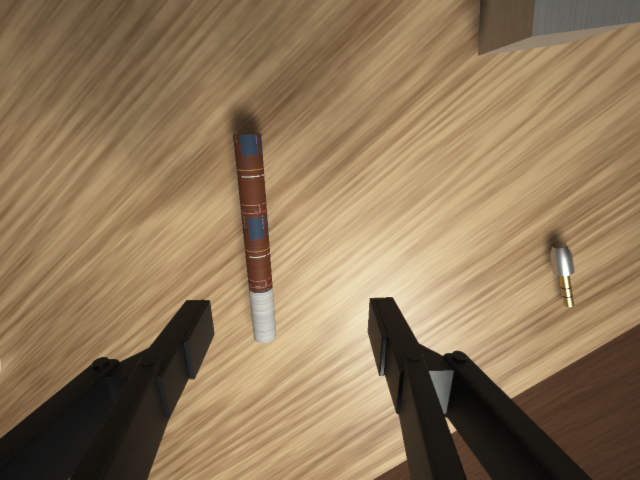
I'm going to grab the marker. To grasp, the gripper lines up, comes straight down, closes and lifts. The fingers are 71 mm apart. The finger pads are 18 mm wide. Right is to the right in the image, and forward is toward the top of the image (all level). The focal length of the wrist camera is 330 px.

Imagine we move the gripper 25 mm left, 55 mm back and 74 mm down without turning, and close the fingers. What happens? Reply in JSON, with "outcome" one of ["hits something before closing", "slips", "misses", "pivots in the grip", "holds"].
{"outcome": "holds"}

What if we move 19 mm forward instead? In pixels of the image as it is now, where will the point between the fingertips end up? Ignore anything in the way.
(289, 279)

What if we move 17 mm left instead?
(254, 316)

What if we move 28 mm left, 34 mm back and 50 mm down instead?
(252, 317)

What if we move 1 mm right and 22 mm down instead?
(294, 292)

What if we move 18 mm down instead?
(293, 295)

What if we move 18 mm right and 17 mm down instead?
(329, 296)

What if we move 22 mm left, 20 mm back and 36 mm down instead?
(257, 310)
